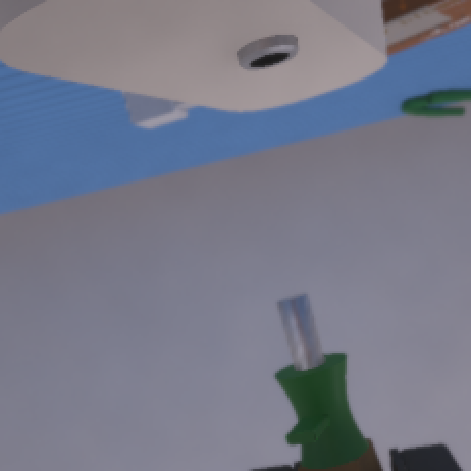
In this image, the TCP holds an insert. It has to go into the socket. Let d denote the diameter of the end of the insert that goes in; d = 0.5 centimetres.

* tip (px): (291, 297)
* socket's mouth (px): (269, 60)
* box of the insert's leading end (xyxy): [275, 292, 307, 302]
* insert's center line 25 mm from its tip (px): (333, 449)
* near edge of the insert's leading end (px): (291, 299)
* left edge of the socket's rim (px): (249, 65)
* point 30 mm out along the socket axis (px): (313, 289)
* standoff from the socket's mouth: 29.6 mm
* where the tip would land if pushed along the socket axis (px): (239, 50)
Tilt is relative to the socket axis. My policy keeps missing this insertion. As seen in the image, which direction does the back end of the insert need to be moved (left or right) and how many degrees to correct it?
Left, 4 degrees
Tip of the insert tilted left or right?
Left
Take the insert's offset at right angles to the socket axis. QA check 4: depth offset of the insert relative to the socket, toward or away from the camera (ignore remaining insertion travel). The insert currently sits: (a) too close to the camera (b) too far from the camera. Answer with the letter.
a
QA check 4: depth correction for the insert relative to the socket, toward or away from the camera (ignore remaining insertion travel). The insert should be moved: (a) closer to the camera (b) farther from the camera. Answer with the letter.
b
